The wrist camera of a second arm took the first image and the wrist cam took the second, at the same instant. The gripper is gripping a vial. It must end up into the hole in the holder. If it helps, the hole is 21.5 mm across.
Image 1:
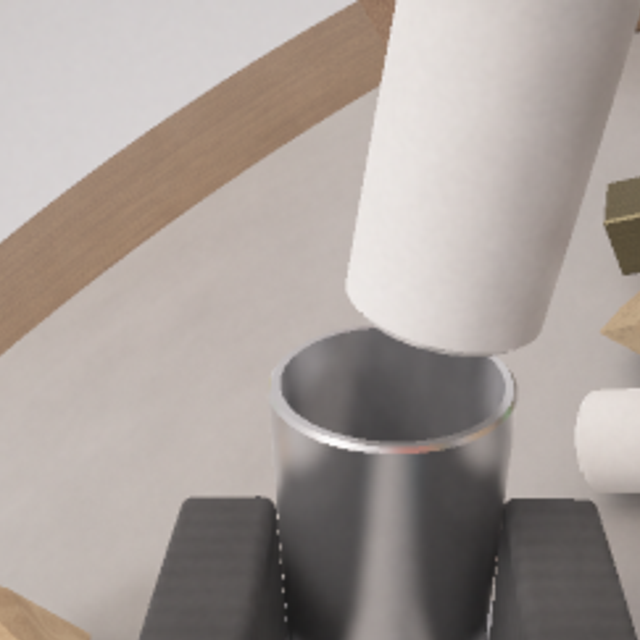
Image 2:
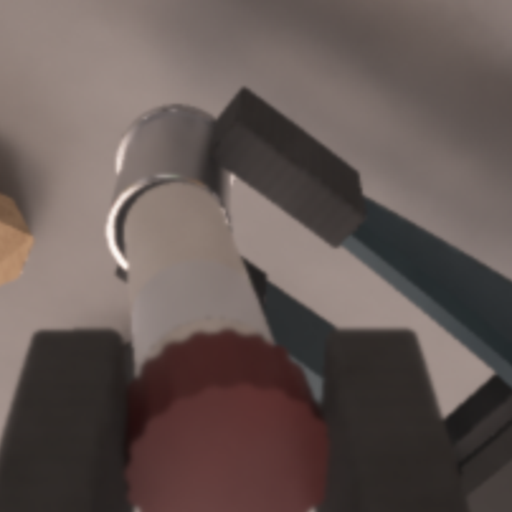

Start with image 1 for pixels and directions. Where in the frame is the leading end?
[443, 308]
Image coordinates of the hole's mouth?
[393, 378]
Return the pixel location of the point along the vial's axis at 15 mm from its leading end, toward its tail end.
[479, 160]
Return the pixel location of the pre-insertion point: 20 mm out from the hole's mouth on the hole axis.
[397, 180]
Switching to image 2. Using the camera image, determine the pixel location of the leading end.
[175, 229]
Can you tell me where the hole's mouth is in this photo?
[168, 232]
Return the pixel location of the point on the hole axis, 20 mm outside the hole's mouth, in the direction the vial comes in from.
[162, 286]
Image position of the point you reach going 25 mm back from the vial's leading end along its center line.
[188, 287]
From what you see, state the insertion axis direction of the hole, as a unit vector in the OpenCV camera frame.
[0.03, -0.65, 0.76]
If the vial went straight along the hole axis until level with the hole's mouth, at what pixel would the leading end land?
[176, 212]
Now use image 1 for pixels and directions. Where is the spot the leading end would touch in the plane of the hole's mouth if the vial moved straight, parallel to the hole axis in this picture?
[439, 373]
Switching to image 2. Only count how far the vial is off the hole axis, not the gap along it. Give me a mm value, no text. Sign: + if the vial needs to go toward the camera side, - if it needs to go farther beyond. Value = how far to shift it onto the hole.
-5
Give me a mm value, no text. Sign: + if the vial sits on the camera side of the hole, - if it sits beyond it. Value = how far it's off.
5
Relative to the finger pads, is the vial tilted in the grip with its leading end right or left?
Left
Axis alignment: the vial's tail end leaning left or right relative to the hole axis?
Right
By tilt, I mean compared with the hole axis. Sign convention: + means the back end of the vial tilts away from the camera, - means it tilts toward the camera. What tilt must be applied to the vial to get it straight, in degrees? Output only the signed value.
+6.3
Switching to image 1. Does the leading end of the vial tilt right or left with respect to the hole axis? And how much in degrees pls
8.9° left
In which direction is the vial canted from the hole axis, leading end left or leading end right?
Left
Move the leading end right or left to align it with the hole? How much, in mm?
4 mm left
